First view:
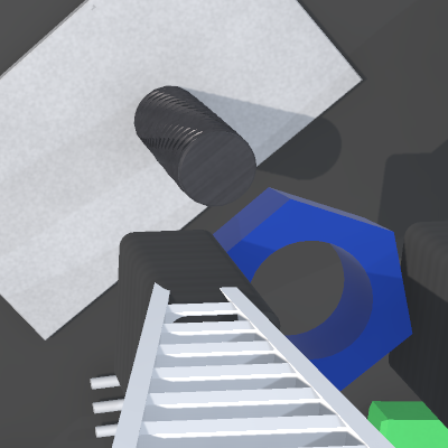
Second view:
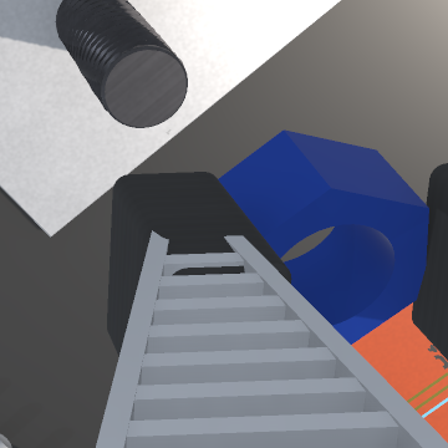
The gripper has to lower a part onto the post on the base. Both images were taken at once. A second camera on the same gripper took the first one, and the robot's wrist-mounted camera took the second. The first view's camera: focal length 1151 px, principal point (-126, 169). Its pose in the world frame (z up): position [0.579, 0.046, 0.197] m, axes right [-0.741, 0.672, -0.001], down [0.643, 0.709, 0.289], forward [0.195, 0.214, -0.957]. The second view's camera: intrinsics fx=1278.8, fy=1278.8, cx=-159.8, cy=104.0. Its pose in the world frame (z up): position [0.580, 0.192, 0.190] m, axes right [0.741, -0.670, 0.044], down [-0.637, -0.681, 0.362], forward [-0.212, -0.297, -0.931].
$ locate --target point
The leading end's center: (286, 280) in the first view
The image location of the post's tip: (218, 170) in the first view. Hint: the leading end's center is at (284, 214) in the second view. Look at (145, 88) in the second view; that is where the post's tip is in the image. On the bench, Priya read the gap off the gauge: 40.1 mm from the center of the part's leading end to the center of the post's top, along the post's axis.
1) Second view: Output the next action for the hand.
Swing the part's tail end 6° left and 11° up in the image, pivoting on its leading end. Move the part 3.5 mm left and 1.1 mm down in the image. Then push it straight on.
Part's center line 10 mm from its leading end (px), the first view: (309, 299)
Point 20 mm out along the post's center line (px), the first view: (261, 214)
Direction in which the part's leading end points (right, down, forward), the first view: [0.11, -0.11, 0.99]
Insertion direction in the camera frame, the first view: [0.00, -0.29, 0.96]
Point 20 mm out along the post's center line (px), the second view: (190, 148)
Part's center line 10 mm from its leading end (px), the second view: (329, 276)
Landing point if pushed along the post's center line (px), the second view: (172, 80)
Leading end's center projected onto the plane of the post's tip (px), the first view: (193, 177)

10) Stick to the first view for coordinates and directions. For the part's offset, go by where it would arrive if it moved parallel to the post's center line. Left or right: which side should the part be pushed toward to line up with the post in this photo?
right

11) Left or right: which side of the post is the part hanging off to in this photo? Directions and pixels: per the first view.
left

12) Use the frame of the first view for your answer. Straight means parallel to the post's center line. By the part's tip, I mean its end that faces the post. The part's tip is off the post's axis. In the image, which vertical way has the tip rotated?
Down

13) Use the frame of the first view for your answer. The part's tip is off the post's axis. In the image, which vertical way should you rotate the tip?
Up
